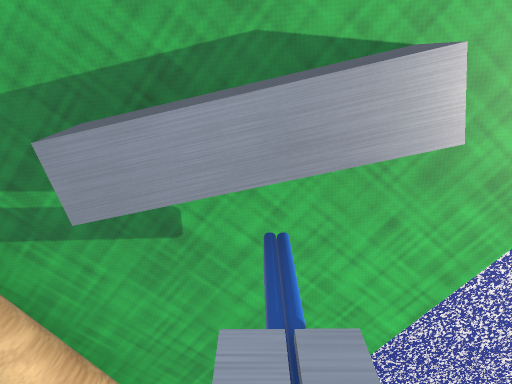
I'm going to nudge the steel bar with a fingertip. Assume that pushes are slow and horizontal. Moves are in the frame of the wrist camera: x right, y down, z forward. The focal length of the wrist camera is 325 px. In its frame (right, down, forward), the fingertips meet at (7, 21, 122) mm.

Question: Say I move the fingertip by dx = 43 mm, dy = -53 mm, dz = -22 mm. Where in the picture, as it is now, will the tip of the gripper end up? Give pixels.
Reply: (420, 88)

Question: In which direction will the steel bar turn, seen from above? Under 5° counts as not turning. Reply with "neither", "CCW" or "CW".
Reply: CCW
